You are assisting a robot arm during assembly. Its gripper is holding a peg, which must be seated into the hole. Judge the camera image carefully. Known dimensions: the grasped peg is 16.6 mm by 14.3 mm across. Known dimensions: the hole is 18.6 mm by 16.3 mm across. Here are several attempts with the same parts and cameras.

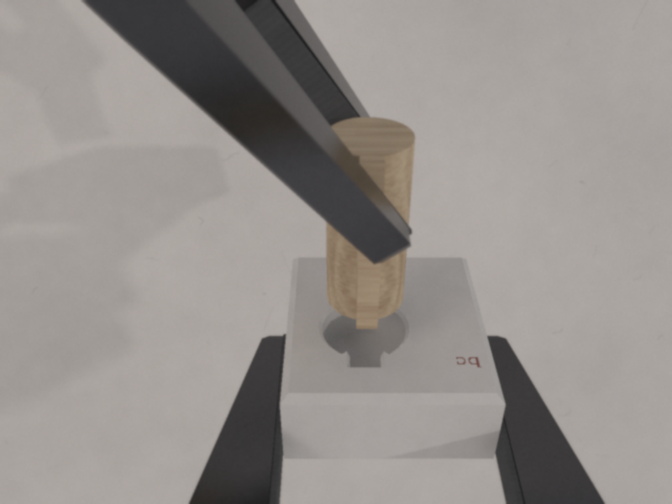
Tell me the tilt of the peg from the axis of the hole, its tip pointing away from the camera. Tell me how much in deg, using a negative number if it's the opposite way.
0.0

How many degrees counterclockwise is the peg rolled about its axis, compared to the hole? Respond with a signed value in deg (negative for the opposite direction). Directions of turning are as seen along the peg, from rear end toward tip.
0.0

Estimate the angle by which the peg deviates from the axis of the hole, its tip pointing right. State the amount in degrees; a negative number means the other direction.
0.0

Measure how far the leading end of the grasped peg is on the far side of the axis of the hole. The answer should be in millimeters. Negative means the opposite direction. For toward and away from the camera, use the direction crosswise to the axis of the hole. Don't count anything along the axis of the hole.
0.0

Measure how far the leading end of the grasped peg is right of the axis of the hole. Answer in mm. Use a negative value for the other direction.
0.0
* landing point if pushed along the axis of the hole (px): [364, 326]

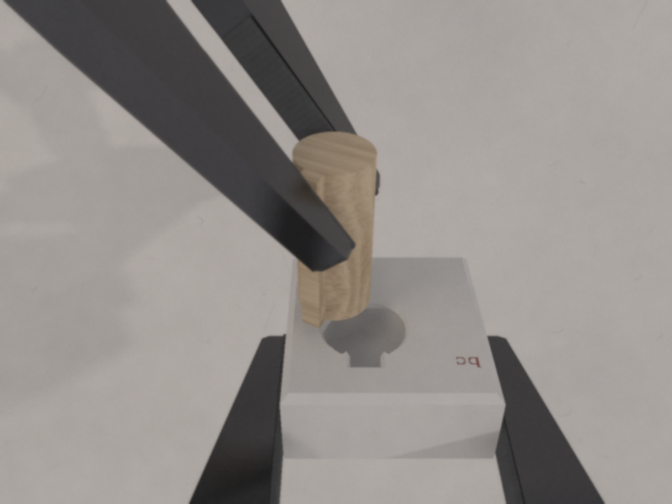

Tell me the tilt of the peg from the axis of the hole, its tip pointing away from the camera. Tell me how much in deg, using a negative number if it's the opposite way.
3.4

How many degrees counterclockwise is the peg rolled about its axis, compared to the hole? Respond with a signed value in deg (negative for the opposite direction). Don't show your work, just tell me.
-28.1

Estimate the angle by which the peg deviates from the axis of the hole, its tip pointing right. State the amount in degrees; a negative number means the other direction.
-0.2

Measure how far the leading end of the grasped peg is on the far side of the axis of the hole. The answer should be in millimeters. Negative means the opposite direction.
5.8

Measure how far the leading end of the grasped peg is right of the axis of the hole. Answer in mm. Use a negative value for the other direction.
-5.9
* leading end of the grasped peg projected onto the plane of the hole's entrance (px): [334, 306]

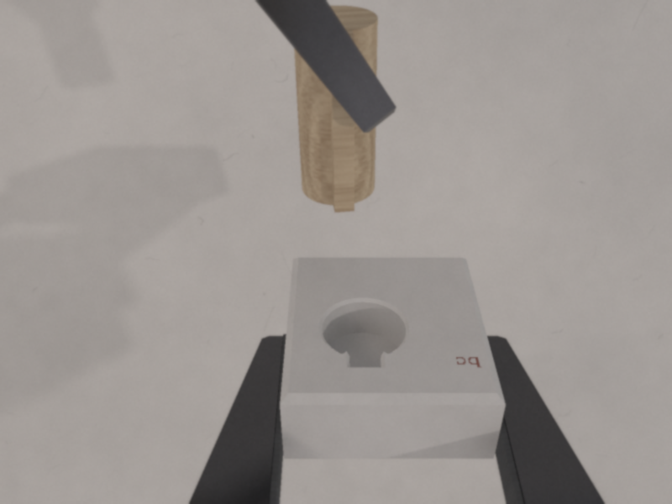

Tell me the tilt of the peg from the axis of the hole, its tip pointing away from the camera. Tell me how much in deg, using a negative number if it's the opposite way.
1.0

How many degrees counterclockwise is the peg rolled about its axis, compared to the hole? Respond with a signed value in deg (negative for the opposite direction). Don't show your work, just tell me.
7.1

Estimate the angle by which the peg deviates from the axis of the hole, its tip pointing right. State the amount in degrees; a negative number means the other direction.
1.0

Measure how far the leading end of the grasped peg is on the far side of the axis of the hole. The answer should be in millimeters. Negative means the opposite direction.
16.9

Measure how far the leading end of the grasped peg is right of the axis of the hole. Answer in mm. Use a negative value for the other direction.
-5.5
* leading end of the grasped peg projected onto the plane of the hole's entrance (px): [338, 273]

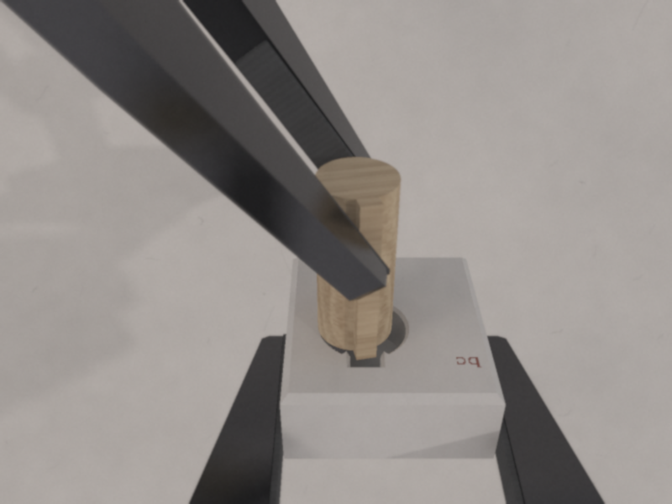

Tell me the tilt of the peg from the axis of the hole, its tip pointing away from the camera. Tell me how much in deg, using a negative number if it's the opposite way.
0.0

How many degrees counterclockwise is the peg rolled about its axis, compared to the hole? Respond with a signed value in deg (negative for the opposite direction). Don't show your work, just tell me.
11.8

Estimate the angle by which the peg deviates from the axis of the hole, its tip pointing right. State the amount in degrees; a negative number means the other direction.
0.0

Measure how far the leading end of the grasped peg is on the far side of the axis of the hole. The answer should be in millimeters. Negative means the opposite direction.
0.0

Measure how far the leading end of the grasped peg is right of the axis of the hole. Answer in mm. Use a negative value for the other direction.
-1.8
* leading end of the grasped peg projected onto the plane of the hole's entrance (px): [354, 326]

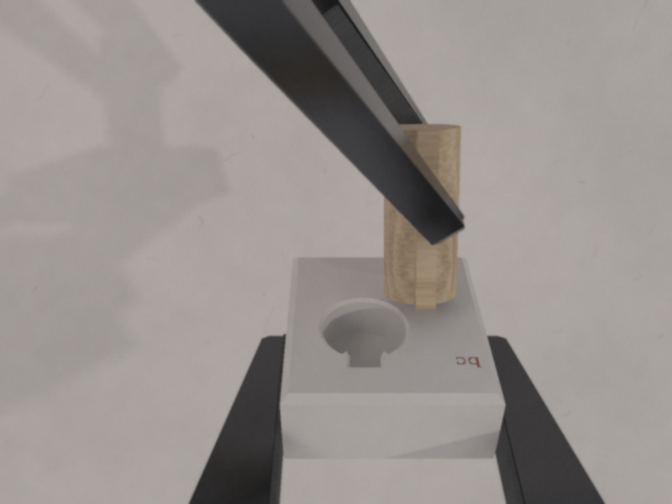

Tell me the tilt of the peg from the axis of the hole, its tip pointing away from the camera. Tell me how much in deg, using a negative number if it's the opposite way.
-19.9

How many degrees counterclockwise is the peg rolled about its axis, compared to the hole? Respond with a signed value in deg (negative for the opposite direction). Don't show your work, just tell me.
0.0

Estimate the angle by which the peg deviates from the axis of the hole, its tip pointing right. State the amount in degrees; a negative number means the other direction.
3.2

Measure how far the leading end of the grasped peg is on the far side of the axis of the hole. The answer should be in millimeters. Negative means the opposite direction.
7.7

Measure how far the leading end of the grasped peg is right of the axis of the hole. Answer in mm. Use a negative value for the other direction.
10.5
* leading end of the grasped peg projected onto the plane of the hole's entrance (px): [418, 304]

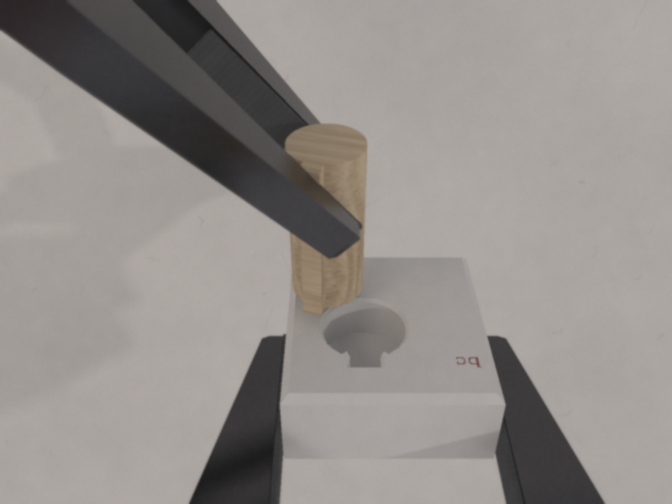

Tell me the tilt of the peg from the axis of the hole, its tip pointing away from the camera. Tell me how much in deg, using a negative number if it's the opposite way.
3.7

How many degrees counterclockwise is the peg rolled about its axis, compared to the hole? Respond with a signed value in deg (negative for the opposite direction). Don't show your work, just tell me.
-17.3

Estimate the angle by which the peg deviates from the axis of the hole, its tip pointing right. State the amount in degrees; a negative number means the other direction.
-0.1

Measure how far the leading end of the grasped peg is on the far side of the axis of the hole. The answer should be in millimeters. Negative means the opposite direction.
10.0

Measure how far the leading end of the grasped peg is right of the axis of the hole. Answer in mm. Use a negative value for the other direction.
-7.3
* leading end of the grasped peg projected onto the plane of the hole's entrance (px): [327, 293]

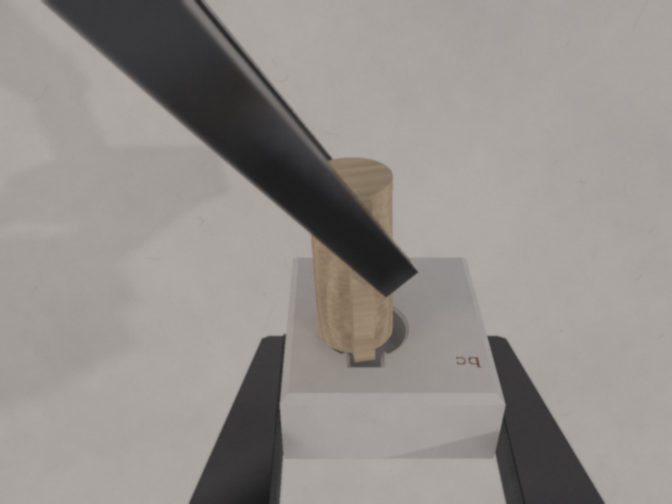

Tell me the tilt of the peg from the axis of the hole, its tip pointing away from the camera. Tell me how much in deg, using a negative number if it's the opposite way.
-1.3

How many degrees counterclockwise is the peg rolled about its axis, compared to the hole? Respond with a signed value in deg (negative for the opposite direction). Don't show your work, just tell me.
9.4

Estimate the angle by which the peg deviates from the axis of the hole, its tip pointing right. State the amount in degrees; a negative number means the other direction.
2.7

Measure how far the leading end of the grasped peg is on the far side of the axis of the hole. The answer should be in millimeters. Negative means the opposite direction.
-1.2

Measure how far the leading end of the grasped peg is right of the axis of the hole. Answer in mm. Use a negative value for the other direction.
-1.7
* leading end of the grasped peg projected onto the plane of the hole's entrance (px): [355, 330]

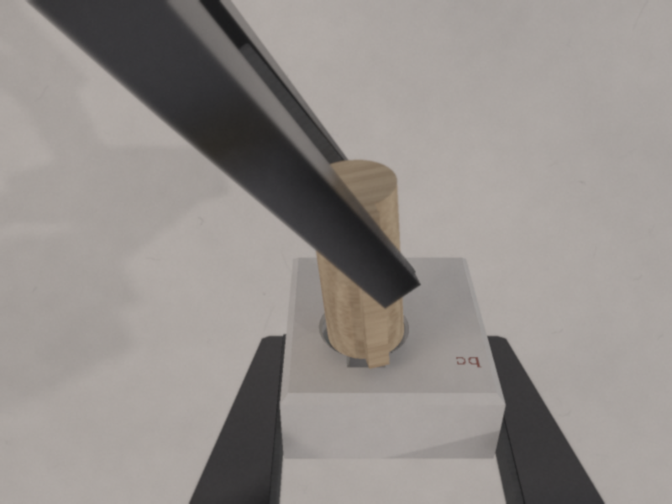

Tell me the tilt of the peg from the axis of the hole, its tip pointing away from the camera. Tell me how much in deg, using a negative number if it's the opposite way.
3.1

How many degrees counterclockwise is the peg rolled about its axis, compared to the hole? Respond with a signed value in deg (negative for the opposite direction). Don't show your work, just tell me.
12.7

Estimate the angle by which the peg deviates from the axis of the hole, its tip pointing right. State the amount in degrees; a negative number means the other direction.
5.3

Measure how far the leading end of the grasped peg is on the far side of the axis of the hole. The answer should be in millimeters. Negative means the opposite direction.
-3.9

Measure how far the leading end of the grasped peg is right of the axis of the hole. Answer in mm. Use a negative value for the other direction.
0.4
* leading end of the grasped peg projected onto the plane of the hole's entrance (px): [365, 340]
